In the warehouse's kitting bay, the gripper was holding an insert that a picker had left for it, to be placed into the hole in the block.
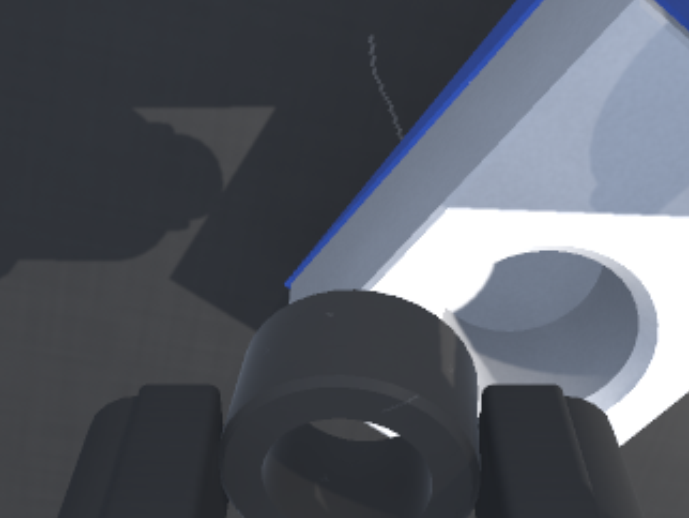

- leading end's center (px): (359, 385)
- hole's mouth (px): (540, 344)
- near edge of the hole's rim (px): (531, 260)
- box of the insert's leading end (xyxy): [243, 289, 477, 469]
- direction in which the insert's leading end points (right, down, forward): [0.09, -0.55, 0.83]
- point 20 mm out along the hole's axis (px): (570, 451)
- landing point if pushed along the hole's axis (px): (358, 287)
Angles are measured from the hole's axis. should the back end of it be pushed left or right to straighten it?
right
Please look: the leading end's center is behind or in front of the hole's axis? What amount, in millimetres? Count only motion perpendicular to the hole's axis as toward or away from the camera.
13.4 mm in front
